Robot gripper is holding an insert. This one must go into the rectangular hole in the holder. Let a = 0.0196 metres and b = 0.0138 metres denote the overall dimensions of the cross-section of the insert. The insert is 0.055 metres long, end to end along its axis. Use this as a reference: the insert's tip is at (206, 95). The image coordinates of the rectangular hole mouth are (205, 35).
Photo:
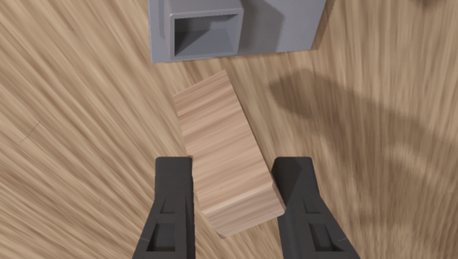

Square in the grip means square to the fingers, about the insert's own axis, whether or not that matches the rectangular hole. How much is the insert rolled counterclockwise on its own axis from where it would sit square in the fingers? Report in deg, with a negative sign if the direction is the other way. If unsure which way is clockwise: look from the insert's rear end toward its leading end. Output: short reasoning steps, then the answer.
Across its leading end, its midline runs from (183, 107) to (229, 84)
Square in the fingers, that would run from (180, 97) to (231, 93)
So it's rolled about 26° counterclockwise
Final answer: 26
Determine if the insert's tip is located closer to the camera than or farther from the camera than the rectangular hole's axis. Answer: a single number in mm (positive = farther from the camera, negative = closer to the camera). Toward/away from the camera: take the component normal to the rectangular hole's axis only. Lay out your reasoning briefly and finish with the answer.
Leading end at (206, 95), rectangular hole at (205, 35)
Gap along the axis ≈ 17.0 mm
Pushed straight in, it lands at (198, 63)
Its miss has a component of 24.1 px farther from the camera
Scale that way ≈ 2.14 px/mm
Offset = 24.1 / 2.14 = 11.3 mm
Final answer: 11.3
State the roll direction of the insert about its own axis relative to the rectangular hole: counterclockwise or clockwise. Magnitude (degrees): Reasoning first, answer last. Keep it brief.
Across its leading end, its midline runs from (183, 107) to (229, 84)
Matched to the rectangular hole, that would run from (180, 98) to (231, 93)
So it's rolled about 25° counterclockwise
Final answer: counterclockwise, 25°
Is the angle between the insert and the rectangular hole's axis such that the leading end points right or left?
left
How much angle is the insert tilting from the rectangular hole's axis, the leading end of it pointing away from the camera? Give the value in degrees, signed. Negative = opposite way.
11
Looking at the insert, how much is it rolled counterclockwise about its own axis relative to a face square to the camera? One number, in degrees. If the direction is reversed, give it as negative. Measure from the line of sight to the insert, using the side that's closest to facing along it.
8
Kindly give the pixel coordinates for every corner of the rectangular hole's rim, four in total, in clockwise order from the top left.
(174, 18), (239, 13), (233, 51), (174, 56)
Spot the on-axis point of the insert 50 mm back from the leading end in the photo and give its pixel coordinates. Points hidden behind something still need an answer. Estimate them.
(241, 199)
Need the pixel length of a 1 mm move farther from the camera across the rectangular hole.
2.3
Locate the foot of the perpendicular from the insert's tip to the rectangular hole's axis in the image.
(214, 68)
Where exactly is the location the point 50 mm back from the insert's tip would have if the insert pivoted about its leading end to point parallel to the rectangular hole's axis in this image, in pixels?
(236, 221)
